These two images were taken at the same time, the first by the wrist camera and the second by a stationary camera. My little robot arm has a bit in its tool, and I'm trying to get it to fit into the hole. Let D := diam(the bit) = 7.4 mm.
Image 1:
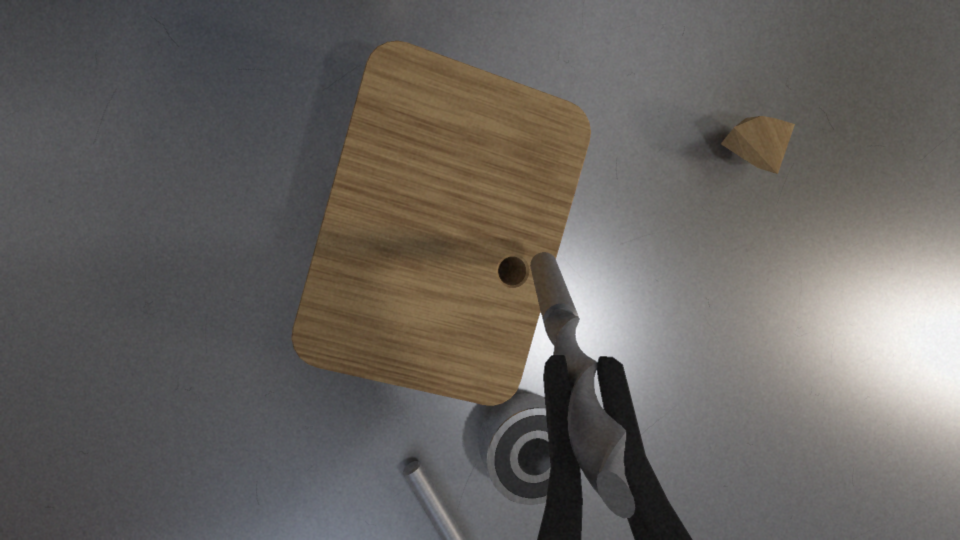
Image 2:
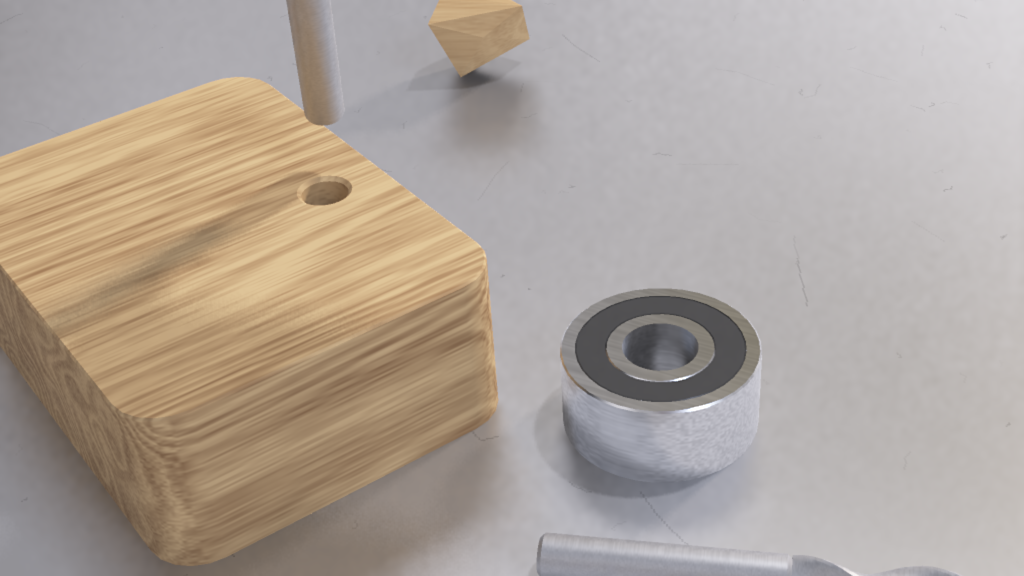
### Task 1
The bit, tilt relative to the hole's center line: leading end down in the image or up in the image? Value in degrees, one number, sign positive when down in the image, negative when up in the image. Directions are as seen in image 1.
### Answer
-16

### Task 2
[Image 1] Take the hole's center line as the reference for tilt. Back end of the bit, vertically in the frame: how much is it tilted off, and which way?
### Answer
16°, down

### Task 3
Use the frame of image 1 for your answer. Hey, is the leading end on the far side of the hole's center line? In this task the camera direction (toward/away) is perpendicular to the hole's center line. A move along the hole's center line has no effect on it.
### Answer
yes

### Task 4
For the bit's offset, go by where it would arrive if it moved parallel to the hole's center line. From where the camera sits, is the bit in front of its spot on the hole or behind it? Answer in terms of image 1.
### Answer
behind

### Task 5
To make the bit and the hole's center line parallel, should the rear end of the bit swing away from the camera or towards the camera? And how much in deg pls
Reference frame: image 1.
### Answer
9 degrees away

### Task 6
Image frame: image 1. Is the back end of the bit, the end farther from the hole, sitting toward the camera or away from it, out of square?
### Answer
Toward the camera
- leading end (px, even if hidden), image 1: (543, 264)
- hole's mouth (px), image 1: (512, 271)
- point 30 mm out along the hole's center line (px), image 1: (543, 280)
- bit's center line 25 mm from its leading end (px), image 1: (553, 295)
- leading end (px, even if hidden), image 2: (324, 113)
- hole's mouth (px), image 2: (324, 190)
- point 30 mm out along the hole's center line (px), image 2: (302, 45)
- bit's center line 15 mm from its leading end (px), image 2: (316, 55)
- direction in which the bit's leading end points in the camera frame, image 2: [0.00, 0.59, 0.81]
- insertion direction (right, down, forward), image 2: [0.06, 0.81, 0.59]
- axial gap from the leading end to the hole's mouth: 12.9 mm
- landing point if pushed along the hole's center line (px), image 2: (333, 173)
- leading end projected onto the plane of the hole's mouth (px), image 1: (530, 261)
